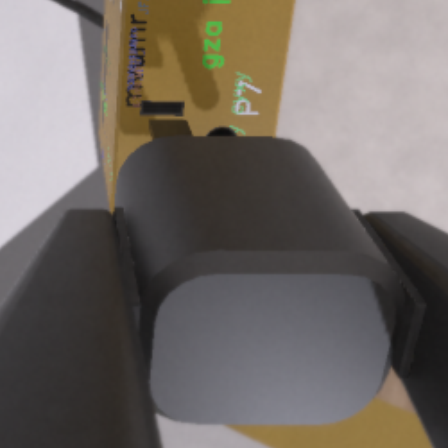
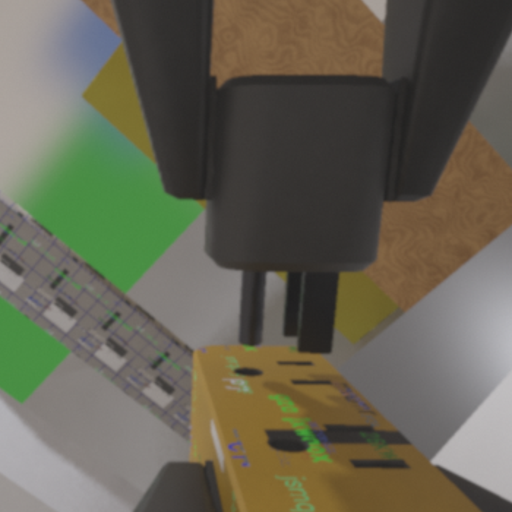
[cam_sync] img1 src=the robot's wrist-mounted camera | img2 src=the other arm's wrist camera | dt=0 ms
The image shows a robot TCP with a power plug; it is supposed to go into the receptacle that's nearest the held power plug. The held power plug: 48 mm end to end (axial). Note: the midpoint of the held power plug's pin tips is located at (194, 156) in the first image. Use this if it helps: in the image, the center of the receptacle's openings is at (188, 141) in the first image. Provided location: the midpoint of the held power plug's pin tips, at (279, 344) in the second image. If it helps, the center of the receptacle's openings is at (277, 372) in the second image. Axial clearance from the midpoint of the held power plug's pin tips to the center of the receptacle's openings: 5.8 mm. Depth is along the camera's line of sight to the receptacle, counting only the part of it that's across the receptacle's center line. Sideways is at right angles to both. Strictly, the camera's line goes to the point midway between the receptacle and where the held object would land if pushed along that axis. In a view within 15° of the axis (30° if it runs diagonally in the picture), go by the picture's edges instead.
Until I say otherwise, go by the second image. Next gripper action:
It's lined up and straight, so push it straight in.
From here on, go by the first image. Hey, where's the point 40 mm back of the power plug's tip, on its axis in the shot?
(253, 308)
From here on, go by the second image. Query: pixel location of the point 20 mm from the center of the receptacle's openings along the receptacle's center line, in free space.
(284, 272)
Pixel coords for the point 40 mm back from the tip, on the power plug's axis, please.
(295, 130)
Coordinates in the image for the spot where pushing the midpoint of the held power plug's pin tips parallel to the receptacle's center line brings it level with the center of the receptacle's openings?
(277, 372)
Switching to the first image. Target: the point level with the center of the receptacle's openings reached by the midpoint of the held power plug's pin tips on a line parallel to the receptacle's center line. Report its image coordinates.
(188, 141)
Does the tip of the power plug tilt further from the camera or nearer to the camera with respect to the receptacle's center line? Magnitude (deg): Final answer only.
0°
